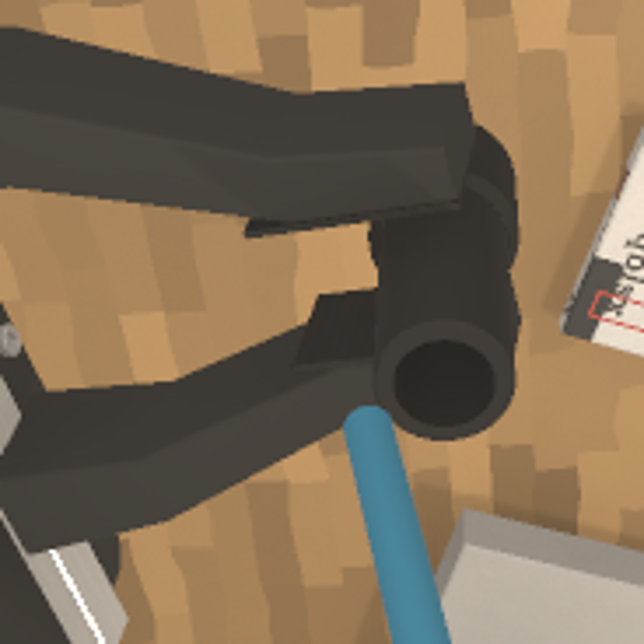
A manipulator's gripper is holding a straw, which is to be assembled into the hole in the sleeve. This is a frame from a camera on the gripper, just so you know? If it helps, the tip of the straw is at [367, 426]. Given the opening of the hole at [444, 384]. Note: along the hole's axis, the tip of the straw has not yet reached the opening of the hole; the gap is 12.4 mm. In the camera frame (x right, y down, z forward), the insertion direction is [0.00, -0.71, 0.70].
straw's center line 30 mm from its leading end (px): [414, 612]
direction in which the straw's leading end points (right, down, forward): [-0.18, -0.70, 0.69]
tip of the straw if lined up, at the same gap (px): [444, 450]
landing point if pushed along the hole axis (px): [371, 361]
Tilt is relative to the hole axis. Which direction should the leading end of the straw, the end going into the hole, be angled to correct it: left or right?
right
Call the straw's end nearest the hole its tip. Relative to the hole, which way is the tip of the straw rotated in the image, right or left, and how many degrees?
Left, 10 degrees
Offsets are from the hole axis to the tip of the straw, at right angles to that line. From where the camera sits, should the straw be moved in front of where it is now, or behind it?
behind
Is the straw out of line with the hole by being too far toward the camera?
Yes
